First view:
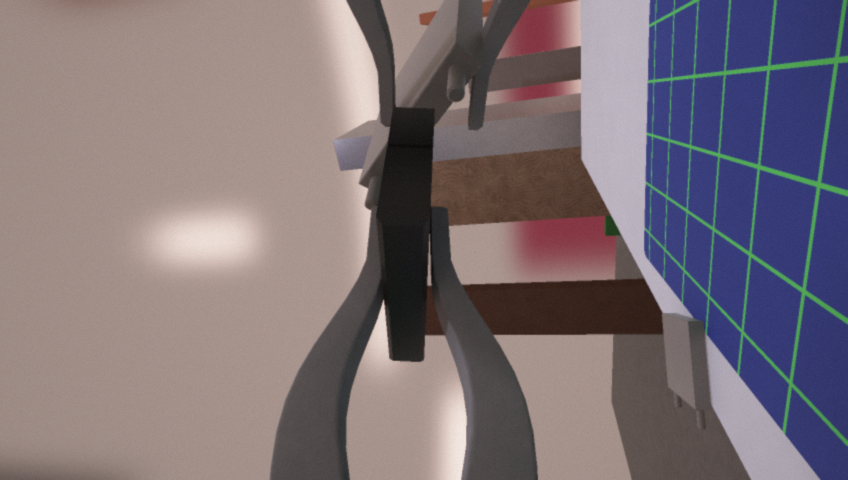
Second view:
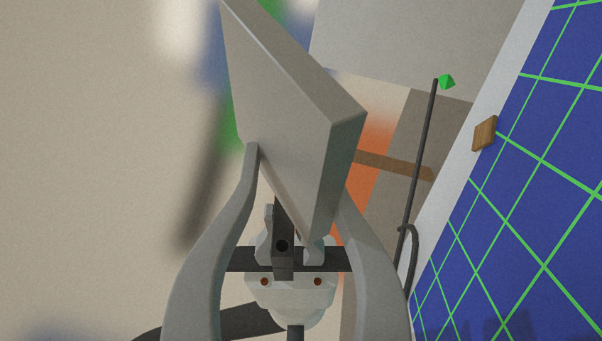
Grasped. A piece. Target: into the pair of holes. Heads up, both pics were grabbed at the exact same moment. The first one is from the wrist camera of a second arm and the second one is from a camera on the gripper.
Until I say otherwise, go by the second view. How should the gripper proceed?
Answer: Tilt the piece's back end 3° to the left, pivoting on its leading end. Twist it 31° clockwise, as seen from its back end. Move the piece 2.7 mm to the right and 5.4 mm further from the camera. Then guide it straight in.
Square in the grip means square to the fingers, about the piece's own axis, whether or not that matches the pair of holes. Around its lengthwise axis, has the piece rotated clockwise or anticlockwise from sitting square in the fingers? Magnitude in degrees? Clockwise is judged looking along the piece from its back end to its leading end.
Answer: 31° anticlockwise
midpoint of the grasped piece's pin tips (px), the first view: [408, 157]
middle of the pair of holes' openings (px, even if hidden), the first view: [413, 196]
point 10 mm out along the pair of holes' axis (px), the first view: [415, 172]
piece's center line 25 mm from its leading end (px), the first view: [416, 110]
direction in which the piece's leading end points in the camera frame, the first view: [-0.08, 0.73, -0.68]
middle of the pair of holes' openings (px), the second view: [284, 197]
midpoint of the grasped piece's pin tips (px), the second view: [278, 197]
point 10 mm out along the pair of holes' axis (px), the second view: [284, 185]
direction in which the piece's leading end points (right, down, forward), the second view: [-0.07, 0.60, 0.80]
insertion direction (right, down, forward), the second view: [-0.02, 0.58, 0.81]
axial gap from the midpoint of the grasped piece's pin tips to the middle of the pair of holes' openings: 9.4 mm
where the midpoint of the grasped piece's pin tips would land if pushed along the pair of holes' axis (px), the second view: [279, 208]
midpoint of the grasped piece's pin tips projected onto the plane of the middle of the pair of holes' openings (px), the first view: [405, 180]
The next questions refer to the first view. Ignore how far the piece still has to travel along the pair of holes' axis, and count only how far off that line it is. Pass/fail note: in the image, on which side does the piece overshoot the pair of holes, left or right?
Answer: Left
